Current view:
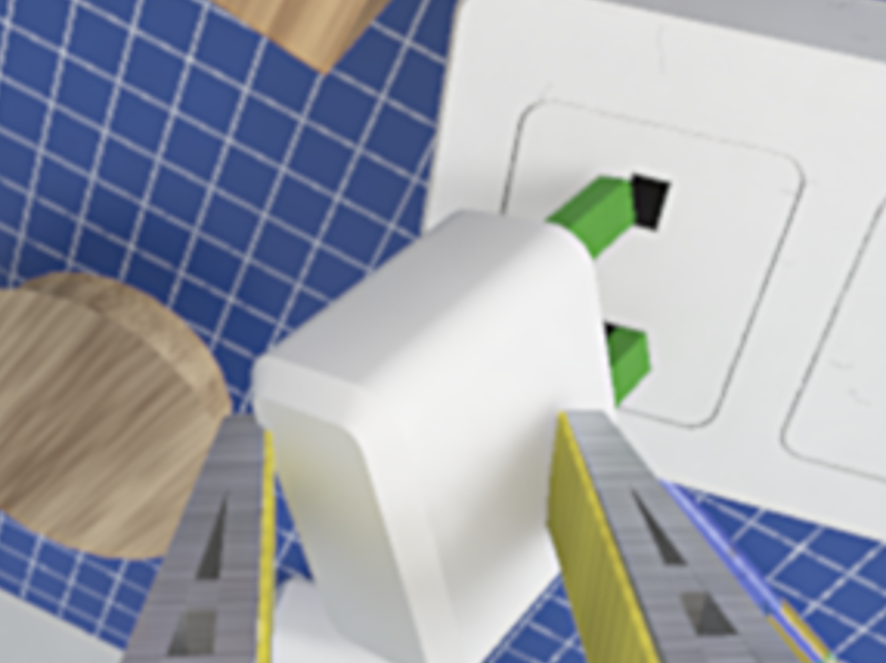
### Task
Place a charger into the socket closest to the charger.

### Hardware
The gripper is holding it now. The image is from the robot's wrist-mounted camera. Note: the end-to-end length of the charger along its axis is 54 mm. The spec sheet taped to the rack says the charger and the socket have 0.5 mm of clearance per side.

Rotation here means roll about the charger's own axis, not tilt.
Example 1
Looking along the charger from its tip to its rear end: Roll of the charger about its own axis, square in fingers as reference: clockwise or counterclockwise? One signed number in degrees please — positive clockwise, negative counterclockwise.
21

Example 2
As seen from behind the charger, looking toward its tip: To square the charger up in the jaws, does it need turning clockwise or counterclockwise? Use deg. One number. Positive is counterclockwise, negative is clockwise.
-21

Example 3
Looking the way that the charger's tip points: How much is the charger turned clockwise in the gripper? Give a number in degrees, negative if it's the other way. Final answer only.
-21
